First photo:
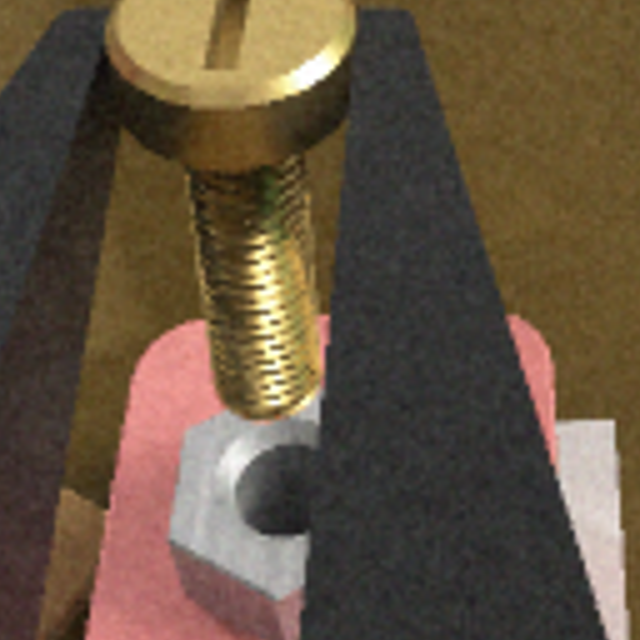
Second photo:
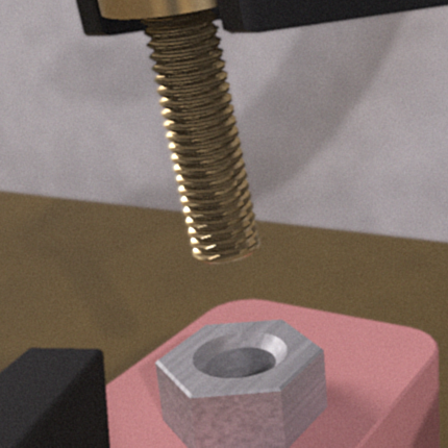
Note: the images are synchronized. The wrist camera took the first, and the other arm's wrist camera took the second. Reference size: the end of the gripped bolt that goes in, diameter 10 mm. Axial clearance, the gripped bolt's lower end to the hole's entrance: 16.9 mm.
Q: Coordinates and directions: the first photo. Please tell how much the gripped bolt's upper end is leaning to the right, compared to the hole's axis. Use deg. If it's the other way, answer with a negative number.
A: 4.9
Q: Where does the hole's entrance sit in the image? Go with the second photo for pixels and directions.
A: x=240, y=354
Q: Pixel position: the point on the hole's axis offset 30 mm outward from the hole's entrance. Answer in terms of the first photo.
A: x=238, y=287
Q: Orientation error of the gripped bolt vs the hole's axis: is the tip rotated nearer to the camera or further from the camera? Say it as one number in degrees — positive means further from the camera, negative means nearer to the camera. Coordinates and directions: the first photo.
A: -2.6
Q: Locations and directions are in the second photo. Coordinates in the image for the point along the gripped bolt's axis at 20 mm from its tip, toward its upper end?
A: x=199, y=118
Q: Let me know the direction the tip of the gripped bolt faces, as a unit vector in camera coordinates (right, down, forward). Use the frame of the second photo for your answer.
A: [0.11, 0.92, 0.38]
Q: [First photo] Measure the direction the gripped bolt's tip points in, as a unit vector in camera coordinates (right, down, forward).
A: [0.00, 0.79, 0.62]
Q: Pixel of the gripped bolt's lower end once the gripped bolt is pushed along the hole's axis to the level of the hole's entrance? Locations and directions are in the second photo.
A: x=237, y=352
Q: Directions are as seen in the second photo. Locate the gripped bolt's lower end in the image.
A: x=227, y=249
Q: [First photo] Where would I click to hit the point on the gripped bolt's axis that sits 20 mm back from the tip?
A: x=252, y=227
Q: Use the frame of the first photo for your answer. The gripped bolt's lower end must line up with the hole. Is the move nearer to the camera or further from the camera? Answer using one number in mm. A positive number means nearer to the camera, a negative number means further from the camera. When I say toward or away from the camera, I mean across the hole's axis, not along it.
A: -1
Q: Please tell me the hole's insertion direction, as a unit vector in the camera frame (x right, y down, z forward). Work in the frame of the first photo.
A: [0.07, 0.74, 0.67]
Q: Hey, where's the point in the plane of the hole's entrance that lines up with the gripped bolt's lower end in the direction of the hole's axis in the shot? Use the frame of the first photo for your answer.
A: x=292, y=482
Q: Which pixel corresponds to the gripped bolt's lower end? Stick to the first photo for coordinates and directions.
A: x=267, y=380
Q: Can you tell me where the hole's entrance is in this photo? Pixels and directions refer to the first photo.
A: x=285, y=479
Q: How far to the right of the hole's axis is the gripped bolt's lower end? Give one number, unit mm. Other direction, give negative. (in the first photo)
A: 1
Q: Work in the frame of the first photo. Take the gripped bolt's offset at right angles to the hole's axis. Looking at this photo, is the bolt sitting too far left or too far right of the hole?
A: It's sitting too far right.
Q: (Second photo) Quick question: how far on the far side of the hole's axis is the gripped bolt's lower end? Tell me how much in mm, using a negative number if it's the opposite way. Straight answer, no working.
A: 1
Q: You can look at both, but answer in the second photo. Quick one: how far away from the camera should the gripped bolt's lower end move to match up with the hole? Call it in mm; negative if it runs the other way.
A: -1
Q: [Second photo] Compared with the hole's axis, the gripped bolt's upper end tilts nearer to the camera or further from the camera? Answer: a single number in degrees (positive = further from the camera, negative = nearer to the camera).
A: -0.8
